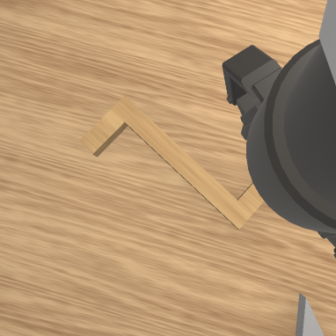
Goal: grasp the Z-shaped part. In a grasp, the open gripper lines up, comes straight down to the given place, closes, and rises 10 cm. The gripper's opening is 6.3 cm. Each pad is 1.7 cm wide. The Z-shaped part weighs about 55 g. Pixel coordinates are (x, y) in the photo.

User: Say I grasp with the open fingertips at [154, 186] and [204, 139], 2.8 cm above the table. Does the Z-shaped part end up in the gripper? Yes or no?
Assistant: No
